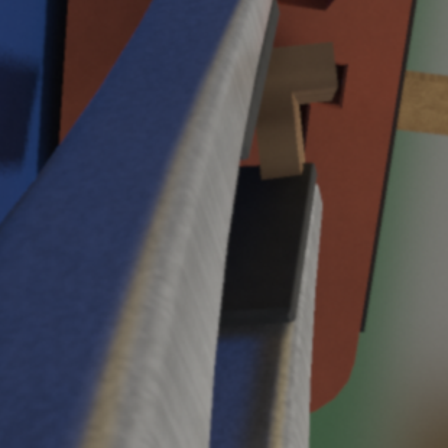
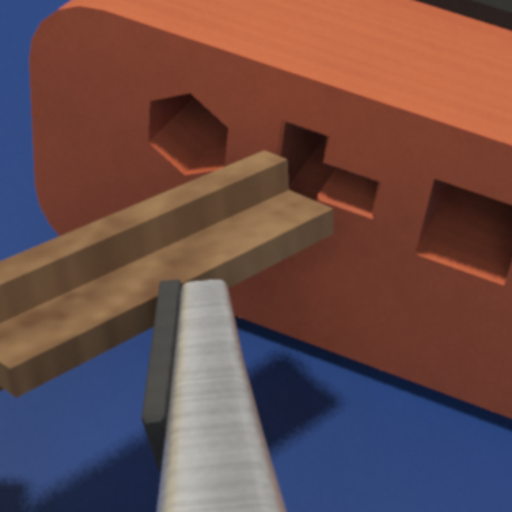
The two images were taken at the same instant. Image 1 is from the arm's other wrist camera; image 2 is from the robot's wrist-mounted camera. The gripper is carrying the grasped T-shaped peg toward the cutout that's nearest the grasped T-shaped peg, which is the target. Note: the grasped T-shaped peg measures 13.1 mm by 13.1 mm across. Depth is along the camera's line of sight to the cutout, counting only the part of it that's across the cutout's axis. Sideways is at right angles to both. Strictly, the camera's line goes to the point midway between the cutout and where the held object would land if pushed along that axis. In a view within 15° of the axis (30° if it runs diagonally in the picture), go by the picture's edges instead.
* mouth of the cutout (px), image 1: (287, 106)
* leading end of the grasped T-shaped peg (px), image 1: (286, 119)
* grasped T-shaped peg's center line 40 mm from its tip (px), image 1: (277, 114)
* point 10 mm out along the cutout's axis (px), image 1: (281, 132)
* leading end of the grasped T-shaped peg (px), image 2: (299, 206)
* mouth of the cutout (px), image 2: (325, 183)
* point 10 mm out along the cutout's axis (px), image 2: (299, 220)
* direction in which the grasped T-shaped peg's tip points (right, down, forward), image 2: [0.67, -0.38, 0.64]
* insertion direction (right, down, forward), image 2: [0.32, -0.57, 0.76]
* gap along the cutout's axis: 8 mm
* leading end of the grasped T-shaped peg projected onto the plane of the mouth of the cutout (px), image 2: (318, 179)
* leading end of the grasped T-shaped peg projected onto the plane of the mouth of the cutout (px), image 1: (290, 99)
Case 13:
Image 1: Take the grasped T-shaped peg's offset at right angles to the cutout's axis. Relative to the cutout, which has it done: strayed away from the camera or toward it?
toward
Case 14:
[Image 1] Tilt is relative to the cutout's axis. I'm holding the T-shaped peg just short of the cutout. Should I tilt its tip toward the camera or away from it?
Toward the camera.
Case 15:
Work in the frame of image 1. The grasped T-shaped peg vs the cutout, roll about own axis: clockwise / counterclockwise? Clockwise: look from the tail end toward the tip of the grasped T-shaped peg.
counterclockwise
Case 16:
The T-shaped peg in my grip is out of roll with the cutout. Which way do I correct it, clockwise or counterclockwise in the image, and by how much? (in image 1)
Clockwise, by 13.8°.
